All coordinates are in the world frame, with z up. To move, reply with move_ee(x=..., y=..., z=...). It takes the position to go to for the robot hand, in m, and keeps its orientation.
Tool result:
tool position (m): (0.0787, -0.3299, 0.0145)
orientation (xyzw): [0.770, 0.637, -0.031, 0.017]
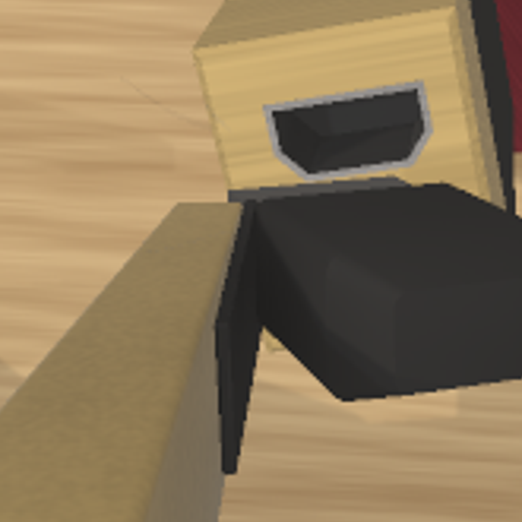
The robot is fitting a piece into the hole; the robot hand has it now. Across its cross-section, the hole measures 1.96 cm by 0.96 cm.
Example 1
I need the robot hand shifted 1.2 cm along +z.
move_ee(x=0.0787, y=-0.3299, z=0.0265)
